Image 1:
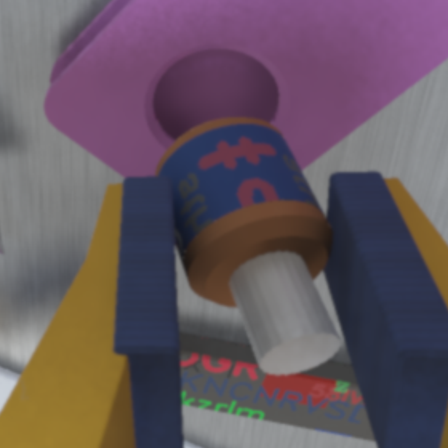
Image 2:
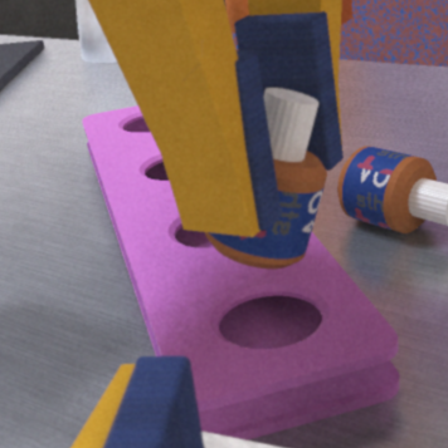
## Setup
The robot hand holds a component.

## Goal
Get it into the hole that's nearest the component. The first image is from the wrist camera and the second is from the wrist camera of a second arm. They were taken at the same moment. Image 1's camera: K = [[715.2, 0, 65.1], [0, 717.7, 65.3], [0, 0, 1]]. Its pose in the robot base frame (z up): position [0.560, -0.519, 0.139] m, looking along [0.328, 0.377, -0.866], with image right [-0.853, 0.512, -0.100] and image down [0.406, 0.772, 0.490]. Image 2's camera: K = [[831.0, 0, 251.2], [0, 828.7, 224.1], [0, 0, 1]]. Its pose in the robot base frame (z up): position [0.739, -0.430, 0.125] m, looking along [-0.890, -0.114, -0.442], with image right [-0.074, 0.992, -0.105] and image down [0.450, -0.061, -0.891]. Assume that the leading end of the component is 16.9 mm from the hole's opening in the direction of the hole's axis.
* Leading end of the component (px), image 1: [216, 155]
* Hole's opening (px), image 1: [216, 107]
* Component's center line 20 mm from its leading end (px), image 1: [260, 259]
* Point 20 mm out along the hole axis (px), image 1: [226, 173]
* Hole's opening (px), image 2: [269, 314]
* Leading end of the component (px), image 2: [253, 249]
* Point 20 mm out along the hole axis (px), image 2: [260, 235]
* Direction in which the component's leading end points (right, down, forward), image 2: [-0.23, 0.91, 0.35]
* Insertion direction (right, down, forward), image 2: [0.11, 0.89, 0.44]
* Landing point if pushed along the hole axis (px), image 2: [261, 316]
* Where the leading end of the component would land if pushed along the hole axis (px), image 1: [208, 100]
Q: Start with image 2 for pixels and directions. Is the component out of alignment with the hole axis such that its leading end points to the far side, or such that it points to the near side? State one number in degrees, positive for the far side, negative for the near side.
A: -4
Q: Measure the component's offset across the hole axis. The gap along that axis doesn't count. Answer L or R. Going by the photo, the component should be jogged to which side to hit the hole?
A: R
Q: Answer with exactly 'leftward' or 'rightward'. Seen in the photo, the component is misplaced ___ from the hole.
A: leftward
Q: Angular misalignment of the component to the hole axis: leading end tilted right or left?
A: Left
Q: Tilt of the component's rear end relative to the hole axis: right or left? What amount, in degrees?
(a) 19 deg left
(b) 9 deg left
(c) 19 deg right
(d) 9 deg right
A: c
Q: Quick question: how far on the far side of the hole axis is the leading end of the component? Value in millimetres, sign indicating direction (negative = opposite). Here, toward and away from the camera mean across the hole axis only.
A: 0
